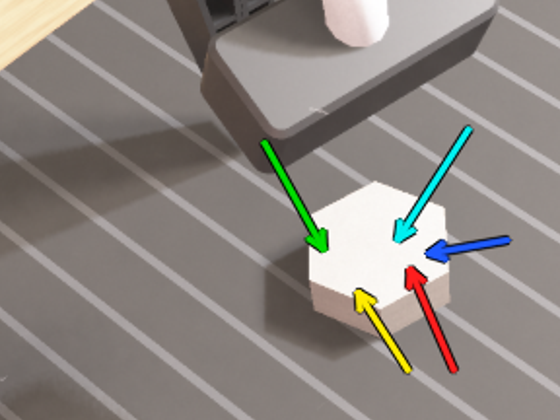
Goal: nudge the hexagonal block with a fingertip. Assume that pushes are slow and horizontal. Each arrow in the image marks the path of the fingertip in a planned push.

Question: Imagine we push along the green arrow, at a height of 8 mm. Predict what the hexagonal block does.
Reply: It slides, and turns counterclockwise by about 20° (seen from above).
